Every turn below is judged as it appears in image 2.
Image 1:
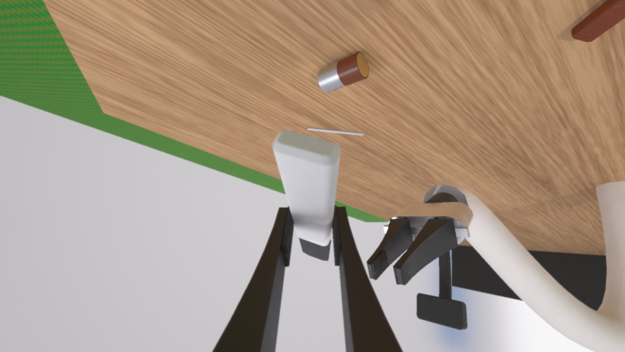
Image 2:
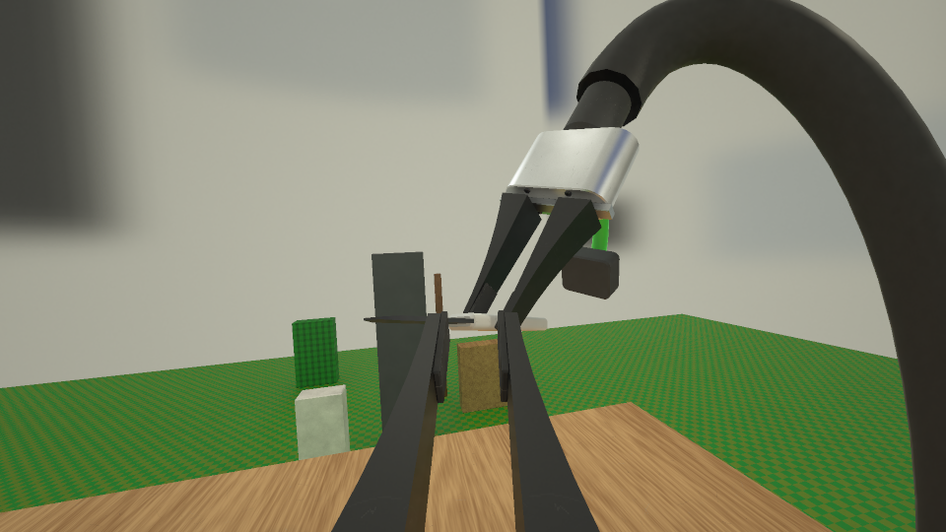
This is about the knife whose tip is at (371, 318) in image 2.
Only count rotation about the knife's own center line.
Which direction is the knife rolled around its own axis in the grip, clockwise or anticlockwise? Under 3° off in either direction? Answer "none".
anticlockwise
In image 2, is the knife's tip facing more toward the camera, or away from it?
toward
